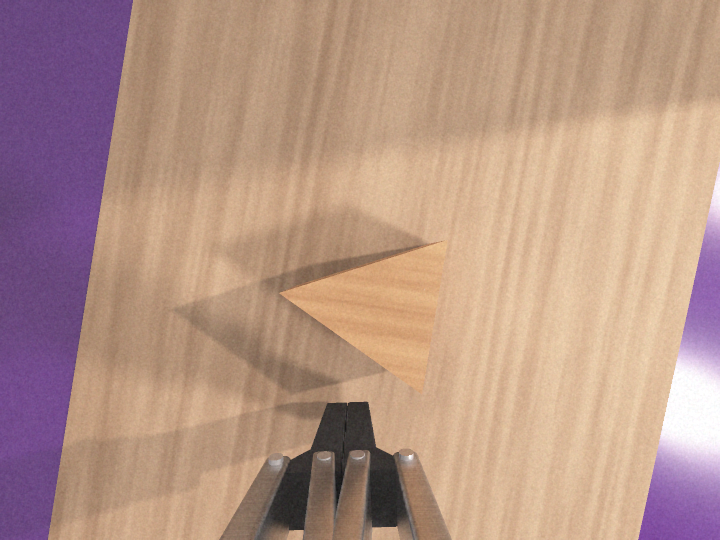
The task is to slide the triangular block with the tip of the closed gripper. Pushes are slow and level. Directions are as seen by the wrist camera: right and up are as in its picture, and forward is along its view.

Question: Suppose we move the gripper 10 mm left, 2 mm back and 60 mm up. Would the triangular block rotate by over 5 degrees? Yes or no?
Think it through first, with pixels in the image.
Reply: The push goes from (348, 422) to (325, 286).
In the image, it goes mostly up.
The center of mass is at (380, 303).
The push's line passes left of the center of mass.
Pushing up, left of the center of mass, turns it clockwise.
Answer: Yes

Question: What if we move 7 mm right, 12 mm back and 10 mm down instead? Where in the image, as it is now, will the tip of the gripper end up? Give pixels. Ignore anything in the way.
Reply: (364, 457)

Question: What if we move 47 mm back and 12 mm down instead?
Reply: (343, 520)

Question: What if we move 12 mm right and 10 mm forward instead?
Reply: (375, 413)

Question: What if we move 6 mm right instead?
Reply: (362, 422)

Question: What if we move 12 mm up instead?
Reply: (348, 395)
